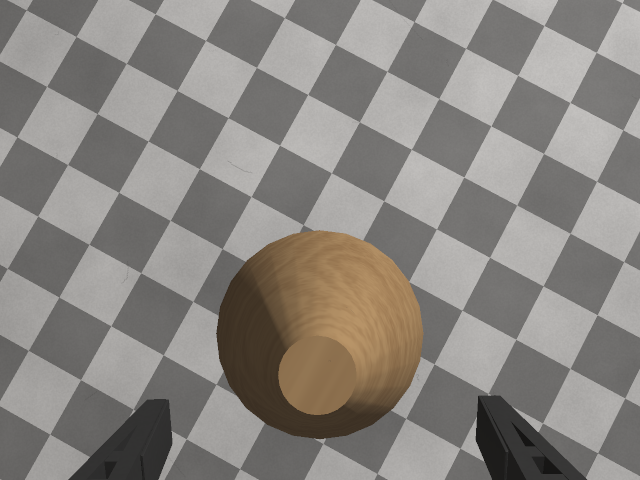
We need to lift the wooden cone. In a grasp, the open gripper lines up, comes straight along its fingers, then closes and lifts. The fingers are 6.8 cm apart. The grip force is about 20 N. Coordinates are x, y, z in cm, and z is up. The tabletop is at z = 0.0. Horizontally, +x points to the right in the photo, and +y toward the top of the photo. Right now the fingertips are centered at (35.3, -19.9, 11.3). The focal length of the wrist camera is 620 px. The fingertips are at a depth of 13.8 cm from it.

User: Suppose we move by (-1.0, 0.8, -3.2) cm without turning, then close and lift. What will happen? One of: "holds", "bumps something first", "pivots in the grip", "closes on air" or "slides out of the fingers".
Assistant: holds

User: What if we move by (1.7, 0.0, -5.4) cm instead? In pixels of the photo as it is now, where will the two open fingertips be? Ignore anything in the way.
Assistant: (266, 384) and (486, 382)

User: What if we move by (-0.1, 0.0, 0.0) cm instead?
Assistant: (164, 421) and (470, 417)

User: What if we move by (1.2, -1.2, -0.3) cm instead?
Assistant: (227, 471) and (529, 468)

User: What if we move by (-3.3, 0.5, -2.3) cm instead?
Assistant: (66, 383) and (327, 380)

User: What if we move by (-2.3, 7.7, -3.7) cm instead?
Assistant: (129, 126) and (362, 123)

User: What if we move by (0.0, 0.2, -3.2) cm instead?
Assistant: (199, 389) and (447, 386)

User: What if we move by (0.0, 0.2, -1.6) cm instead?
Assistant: (187, 400) and (460, 396)
